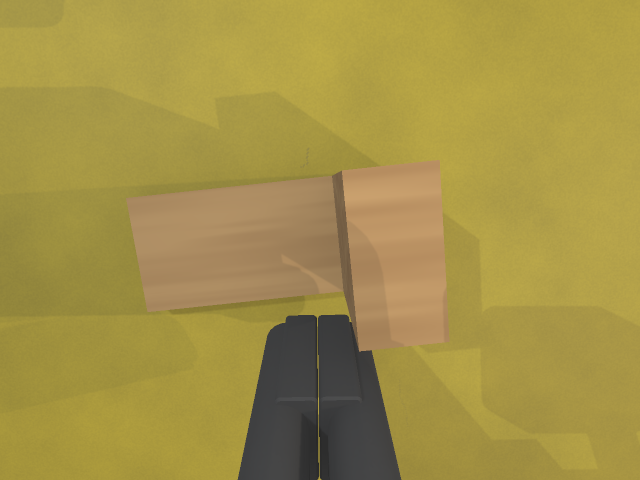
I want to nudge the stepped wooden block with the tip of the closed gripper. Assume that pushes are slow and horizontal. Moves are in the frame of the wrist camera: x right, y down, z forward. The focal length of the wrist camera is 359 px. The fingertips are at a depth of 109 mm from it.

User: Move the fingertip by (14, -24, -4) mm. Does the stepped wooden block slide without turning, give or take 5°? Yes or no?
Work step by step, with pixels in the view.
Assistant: The push goes from (317, 350) to (365, 270).
In the view, it goes mostly up.
The center of mass is at (319, 241).
The push's line passes right of the center of mass.
Pushing up, right of the center of mass, turns it counterclockwise.
Answer: No

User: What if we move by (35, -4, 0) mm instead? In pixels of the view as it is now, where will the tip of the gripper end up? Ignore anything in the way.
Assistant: (433, 337)

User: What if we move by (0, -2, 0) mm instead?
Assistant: (317, 344)

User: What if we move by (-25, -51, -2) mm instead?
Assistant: (232, 181)
